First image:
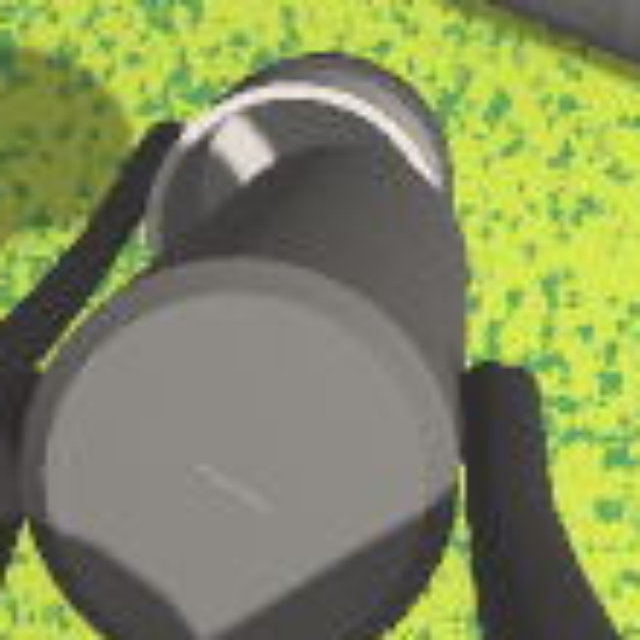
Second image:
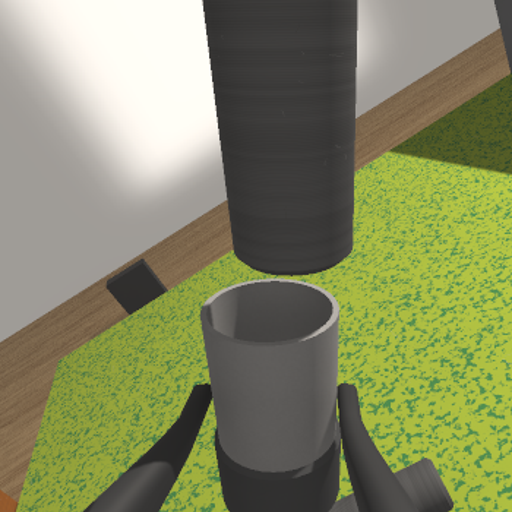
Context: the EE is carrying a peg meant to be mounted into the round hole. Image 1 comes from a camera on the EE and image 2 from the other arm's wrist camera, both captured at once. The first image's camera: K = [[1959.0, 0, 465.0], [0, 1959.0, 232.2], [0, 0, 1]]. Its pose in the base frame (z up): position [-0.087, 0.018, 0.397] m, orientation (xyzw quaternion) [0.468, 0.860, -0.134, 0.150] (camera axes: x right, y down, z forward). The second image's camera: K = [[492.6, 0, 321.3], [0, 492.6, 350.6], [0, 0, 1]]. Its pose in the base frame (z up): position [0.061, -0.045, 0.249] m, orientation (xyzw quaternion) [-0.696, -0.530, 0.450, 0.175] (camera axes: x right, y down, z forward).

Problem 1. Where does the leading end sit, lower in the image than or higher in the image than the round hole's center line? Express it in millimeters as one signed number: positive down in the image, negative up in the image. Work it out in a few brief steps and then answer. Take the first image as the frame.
Leading end at (341, 270), round hole at (295, 234)
Gap along the axis ≈ 14.0 mm
Pushed straight in, it lands at (347, 253)
Its miss has a component of 19.1 px down in the image
Scale that way ≈ 8.56 px/mm
Offset = 19.1 / 8.56 = 2.2 mm
So: 2.2
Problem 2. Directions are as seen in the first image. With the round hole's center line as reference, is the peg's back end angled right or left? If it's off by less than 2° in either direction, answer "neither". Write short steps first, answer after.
Leading end at (341, 270)
50 mm back along its center line: (298, 357)
If it were straight, that would be at (312, 357)
The difference has a component of 14.2 px left
At about 11.99 px/mm, that's 14.2 / 11.99 = 1.2 mm
Its back end leans asin(1.2 / 50) = 1° that way, so its leading end points right
So: neither
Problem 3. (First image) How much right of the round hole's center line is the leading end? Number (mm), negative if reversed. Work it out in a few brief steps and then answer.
Leading end at (341, 270), round hole at (295, 234)
Gap along the axis ≈ 14.0 mm
Pushed straight in, it lands at (347, 253)
Its miss has a component of 52.2 px right
Scale that way ≈ 8.64 px/mm
Offset = 52.2 / 8.64 = 6.0 mm
So: 6.0
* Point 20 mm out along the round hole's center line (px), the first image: (281, 258)
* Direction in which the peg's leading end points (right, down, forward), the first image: [0.01, -0.13, 0.99]
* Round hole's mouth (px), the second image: (270, 308)
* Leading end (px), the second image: (294, 253)
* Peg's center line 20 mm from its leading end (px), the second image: (289, 166)
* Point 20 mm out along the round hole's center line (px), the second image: (265, 231)
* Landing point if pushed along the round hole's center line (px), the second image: (295, 305)
